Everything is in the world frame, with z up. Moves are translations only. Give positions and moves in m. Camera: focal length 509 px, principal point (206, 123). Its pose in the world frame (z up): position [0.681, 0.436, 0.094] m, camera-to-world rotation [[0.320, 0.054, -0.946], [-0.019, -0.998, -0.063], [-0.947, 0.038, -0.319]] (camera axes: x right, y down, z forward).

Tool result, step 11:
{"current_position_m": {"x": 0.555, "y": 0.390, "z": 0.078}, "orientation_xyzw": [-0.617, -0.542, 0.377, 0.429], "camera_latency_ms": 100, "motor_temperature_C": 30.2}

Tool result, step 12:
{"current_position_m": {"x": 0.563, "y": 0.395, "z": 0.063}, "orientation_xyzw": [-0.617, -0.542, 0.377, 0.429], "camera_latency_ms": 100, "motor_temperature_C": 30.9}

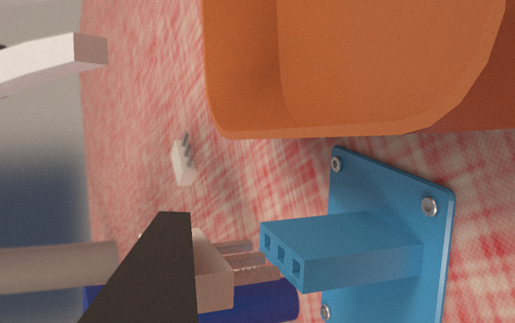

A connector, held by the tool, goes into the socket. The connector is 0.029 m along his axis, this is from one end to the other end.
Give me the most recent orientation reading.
[-0.617, -0.542, 0.377, 0.429]
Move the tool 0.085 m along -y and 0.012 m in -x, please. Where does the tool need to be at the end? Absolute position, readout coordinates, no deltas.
{"x": 0.551, "y": 0.310, "z": 0.063}
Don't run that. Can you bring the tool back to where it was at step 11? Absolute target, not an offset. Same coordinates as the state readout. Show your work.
Now at {"x": 0.563, "y": 0.395, "z": 0.063}
Move by {"x": -0.008, "y": -0.005, "z": 0.015}
x: 0.563 - 0.008 = 0.555
y: 0.395 - 0.005 = 0.390
z: 0.063 + 0.015 = 0.078
Answer: {"x": 0.555, "y": 0.390, "z": 0.078}
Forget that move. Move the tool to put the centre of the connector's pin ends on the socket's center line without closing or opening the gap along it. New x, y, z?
{"x": 0.562, "y": 0.395, "z": 0.063}
